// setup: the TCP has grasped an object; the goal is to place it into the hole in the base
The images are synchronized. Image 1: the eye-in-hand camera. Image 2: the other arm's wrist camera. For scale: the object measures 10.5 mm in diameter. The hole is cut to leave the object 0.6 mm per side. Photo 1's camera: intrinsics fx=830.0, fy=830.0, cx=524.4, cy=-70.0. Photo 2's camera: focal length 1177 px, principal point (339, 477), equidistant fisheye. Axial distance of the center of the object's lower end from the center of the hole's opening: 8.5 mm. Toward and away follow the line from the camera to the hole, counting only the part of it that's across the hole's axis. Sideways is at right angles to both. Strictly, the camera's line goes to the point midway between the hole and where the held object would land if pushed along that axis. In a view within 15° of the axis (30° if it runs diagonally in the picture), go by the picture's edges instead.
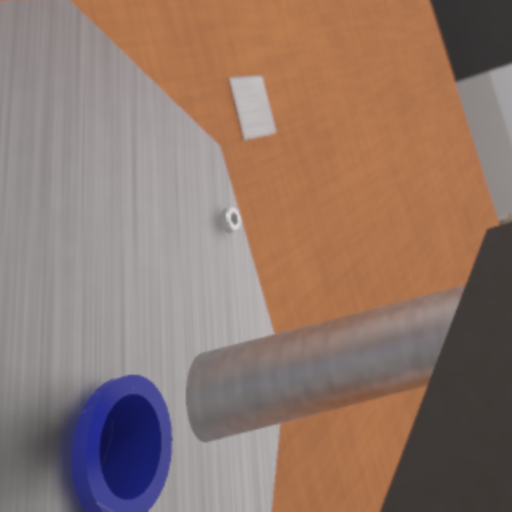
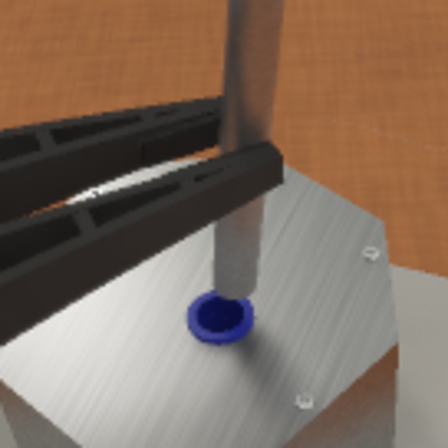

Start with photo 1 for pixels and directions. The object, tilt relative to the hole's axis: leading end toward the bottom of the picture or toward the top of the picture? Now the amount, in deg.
up, 1 degree
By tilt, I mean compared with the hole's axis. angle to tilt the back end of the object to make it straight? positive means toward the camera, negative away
+8°
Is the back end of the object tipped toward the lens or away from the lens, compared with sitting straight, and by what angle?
Away from the lens, 8°
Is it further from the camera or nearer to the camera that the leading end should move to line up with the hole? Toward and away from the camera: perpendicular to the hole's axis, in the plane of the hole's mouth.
nearer
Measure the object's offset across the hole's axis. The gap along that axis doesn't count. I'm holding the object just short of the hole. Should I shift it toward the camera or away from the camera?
I should shift it toward the camera.
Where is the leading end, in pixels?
(205, 396)
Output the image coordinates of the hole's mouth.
(132, 445)
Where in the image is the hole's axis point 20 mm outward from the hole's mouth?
(274, 404)
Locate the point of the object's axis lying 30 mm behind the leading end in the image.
(427, 339)
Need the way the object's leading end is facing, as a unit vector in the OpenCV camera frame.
[-0.97, 0.25, 0.01]
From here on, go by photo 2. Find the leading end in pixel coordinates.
(234, 282)
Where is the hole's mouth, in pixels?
(219, 314)
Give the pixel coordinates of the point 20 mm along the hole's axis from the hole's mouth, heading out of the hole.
(212, 255)
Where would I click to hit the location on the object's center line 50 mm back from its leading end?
(246, 126)
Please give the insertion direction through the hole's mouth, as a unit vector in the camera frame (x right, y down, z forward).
[0.01, 0.56, 0.83]
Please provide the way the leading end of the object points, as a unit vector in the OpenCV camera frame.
[-0.11, 0.50, 0.86]
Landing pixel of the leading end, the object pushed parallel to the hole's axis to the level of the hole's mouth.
(237, 307)
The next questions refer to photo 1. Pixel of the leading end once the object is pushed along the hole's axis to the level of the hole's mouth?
(147, 413)
